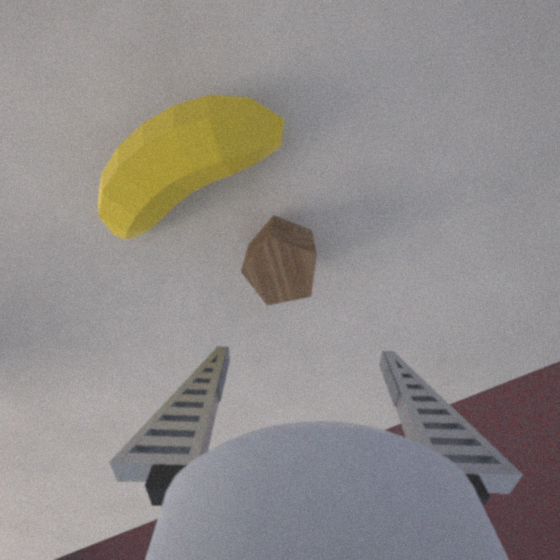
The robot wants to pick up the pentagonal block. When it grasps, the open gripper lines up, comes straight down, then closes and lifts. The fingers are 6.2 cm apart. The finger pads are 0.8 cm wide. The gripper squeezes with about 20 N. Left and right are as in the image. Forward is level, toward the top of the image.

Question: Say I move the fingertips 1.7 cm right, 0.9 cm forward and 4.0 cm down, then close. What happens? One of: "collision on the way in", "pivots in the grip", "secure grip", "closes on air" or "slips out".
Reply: collision on the way in
